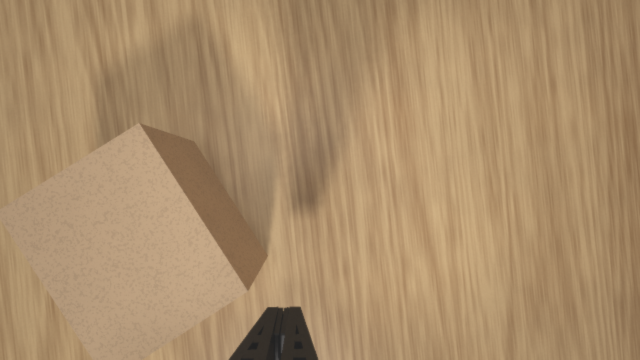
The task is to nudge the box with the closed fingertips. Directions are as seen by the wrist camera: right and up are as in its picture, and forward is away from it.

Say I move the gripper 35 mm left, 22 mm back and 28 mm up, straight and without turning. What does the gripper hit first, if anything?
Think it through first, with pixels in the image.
Path of the gripper's tip: (284, 322) to (155, 263)
Height above the table: 36 mm to 57 mm
After 12 mm, a finger hits the box at (236, 298).
Answer: The box

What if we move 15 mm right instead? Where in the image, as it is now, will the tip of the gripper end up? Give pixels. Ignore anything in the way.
(325, 322)

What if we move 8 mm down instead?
(284, 342)
